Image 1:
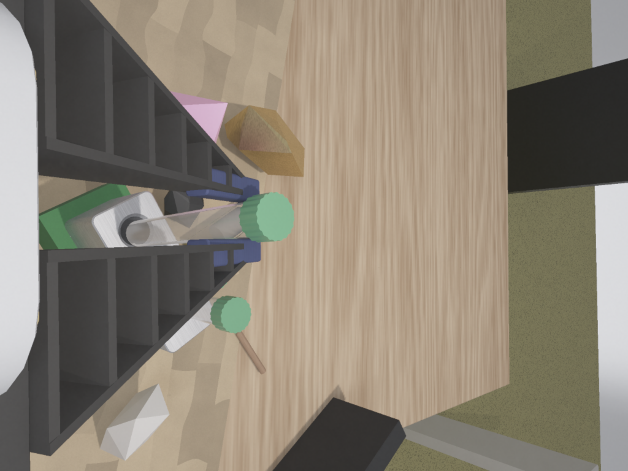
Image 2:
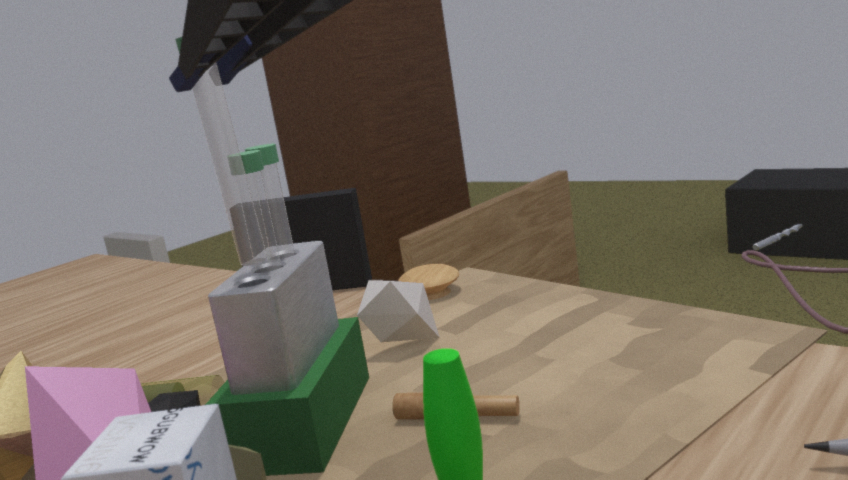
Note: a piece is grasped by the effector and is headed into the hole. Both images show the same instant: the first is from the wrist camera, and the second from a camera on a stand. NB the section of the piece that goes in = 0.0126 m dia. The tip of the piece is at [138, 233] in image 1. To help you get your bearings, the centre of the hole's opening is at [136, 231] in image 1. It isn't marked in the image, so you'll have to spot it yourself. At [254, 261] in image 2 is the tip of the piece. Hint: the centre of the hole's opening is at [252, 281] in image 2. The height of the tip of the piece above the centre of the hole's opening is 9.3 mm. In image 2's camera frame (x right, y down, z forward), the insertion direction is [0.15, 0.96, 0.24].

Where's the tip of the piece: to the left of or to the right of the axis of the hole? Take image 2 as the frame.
Right
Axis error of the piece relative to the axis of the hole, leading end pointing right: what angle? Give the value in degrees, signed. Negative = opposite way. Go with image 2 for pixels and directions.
+2
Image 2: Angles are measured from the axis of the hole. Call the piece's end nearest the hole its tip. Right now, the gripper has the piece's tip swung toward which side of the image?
Right
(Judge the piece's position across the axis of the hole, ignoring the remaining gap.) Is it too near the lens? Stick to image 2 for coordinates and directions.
Yes
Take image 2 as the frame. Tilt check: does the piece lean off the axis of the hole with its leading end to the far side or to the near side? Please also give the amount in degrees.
Near side, 1°
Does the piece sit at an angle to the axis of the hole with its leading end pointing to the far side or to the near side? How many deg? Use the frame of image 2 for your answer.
Near side, 1°
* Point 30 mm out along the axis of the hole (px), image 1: [161, 228]
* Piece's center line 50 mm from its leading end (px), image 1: [190, 227]
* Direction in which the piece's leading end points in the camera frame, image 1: [-0.70, 0.06, 0.71]
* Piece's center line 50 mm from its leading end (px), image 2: [226, 156]
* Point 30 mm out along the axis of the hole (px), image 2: [238, 219]
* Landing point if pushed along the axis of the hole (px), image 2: [258, 280]
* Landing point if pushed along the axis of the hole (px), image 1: [131, 234]
